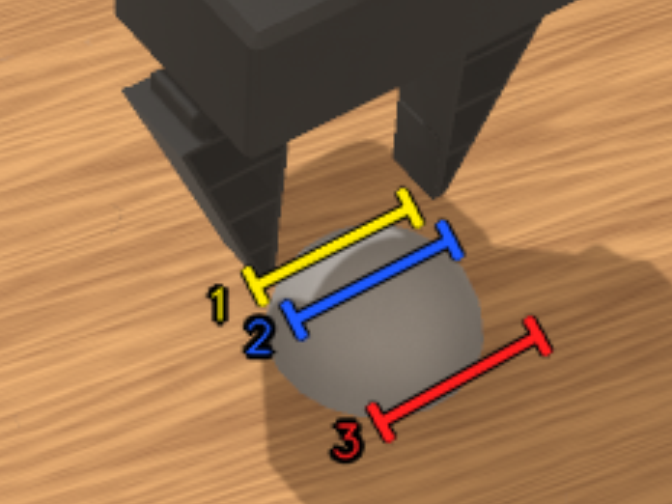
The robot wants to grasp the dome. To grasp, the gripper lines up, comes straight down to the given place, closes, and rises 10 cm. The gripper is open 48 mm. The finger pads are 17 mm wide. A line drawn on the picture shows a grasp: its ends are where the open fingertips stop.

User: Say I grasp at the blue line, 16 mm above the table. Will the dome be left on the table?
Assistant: Yes.
